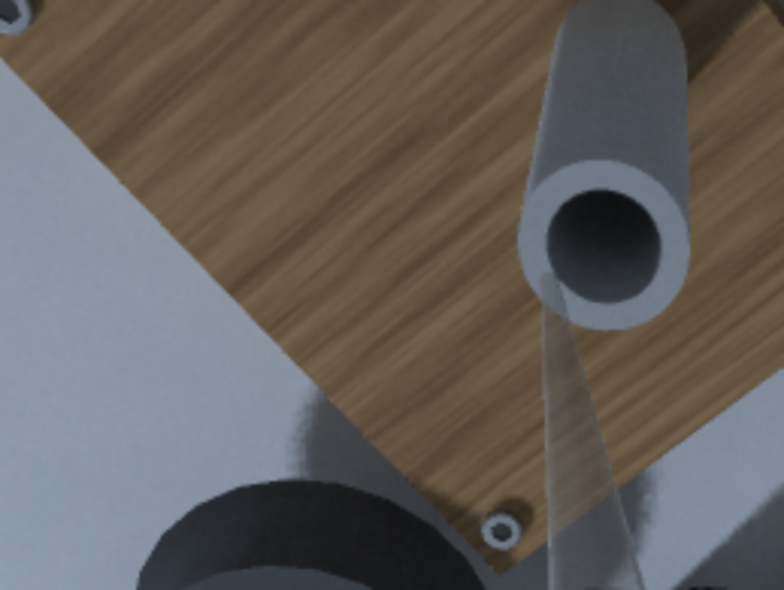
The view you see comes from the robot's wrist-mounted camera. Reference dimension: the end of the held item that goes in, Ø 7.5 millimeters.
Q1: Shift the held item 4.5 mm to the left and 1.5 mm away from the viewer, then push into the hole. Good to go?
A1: No. That move goes the wrong way. Tilt the held item's tail end 9° to the left and 13° toward the viewer, pivoting on its tip. Shift the held item 4.5 mm to the right and 1.5 mm away from the viewer. Then guide it straight in.
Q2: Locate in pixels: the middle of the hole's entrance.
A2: (604, 247)
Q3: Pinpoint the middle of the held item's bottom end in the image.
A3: (549, 279)
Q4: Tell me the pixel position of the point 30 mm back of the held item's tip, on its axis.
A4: (583, 500)
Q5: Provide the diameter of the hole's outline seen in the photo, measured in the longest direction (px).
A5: 118 px
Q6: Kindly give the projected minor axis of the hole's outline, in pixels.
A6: 111 px
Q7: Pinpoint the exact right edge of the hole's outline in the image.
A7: (661, 257)
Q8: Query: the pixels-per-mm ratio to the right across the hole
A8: 10.8
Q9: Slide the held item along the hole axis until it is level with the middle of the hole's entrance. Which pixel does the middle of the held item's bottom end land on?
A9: (557, 222)
